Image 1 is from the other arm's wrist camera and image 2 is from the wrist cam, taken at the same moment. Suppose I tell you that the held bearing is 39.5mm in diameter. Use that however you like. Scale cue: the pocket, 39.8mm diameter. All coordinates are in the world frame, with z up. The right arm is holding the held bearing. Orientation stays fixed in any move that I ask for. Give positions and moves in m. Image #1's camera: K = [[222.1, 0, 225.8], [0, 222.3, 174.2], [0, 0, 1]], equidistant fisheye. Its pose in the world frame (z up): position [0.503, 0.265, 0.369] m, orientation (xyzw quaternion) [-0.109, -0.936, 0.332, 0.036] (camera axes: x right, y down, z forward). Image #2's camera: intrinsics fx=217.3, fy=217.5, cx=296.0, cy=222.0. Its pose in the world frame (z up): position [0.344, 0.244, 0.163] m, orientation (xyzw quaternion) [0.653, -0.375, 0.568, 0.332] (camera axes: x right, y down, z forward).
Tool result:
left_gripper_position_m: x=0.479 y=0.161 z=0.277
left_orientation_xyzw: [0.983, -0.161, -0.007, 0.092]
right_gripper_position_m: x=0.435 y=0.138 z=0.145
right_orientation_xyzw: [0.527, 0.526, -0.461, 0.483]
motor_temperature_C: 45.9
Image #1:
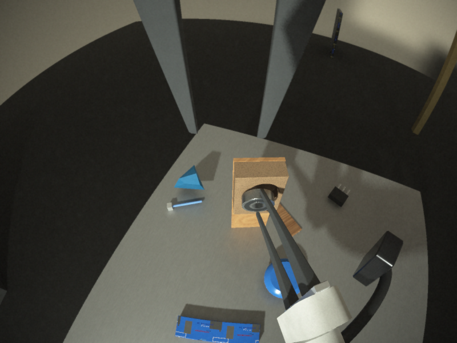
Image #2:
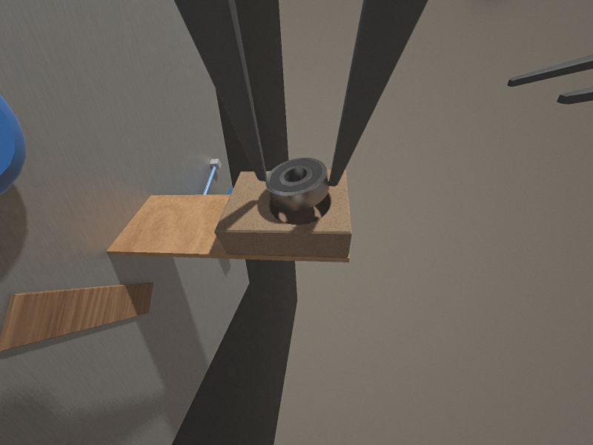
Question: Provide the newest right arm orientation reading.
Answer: [0.527, 0.526, -0.461, 0.483]

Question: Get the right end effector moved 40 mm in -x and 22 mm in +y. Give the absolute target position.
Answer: x=0.395 y=0.160 z=0.145
